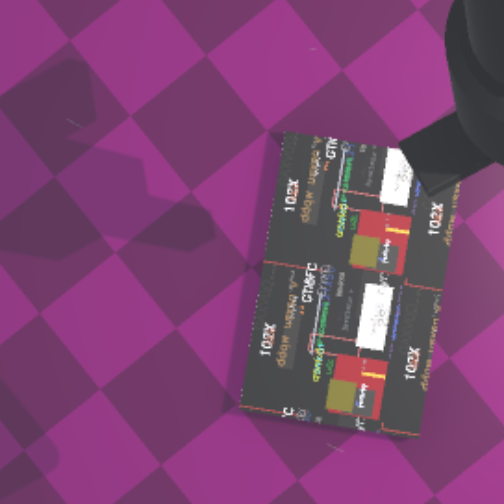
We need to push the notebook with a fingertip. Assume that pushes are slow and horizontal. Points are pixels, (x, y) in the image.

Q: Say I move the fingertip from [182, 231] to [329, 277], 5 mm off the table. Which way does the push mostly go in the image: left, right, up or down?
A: right

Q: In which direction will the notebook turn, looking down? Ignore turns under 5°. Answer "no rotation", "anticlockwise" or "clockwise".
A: no rotation
